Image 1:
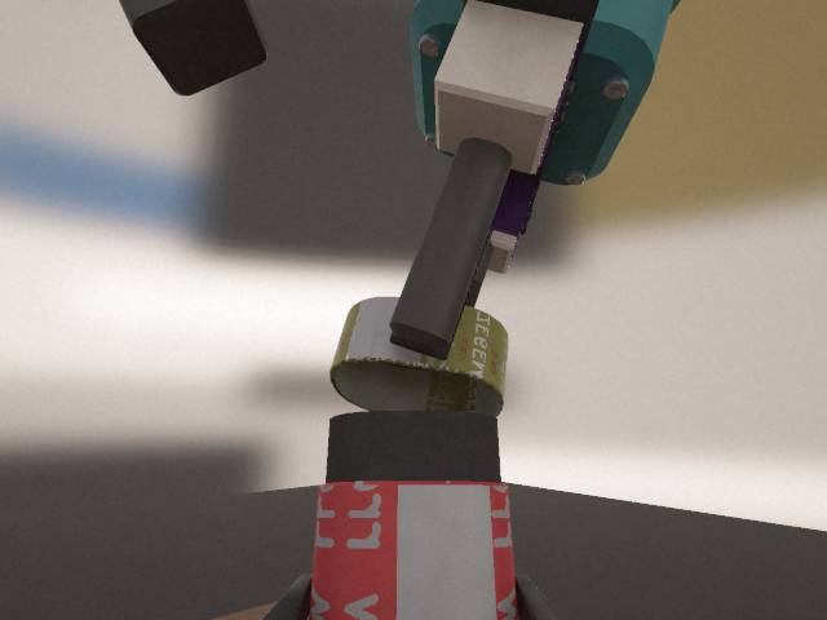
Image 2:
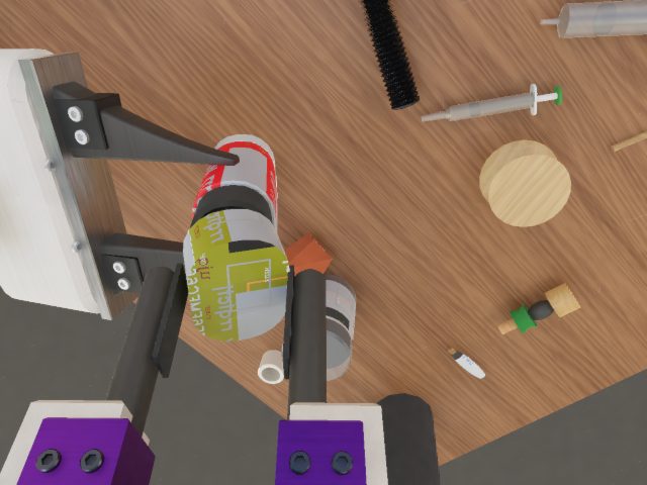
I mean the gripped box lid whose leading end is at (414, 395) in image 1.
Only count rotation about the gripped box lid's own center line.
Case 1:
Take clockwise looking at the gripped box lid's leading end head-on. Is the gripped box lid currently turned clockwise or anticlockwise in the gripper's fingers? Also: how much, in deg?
anticlockwise, 2°
